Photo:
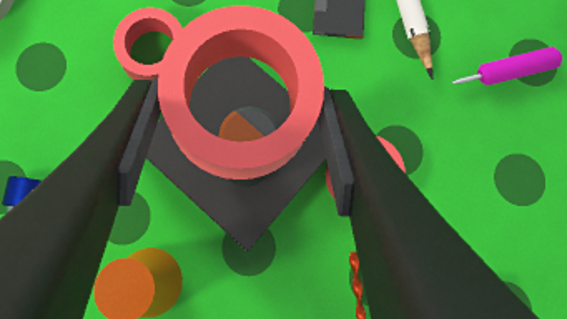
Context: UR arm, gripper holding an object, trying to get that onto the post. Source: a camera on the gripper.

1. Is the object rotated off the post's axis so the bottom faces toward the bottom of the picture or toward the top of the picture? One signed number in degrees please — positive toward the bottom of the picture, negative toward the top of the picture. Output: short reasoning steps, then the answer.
Bottom at (240, 105)
20 mm back along its center line: (241, 84)
If it were straight, that would be at (241, 84)
The difference has a component of 0.0 px toward the top of the picture
At about 5.2 px/mm, that's 0.0 / 5.2 = 0.0 mm
Its rear end leans asin(0.0 / 20) = 0° that way
=> 0
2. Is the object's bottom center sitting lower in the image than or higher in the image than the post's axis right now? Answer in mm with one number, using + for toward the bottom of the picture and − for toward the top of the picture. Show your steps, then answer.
Bottom at (240, 105), post at (249, 136)
Gap along the axis ≈ 86.5 mm
Pushed straight on, it lands at (237, 157)
Its miss has a component of 21.5 px toward the bottom of the picture
Scale that way ≈ 3.06 px/mm
Offset = 21.5 / 3.06 = 7.0 mm
=> 7.0
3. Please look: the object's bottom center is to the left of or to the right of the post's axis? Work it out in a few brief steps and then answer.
Bottom at (240, 105), post at (249, 136)
Gap along the axis ≈ 86.5 mm
Pushed straight on, it lands at (237, 157)
Its miss has a component of 12.4 px to the left
Scale that way ≈ 3.04 px/mm
Offset = 12.4 / 3.04 = 4.1 mm
=> Left
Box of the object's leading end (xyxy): [167, 36, 312, 179]
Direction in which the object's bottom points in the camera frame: [-0.03, 0.32, 0.95]
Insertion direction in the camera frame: [-0.03, 0.32, 0.95]
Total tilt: 0 degrees
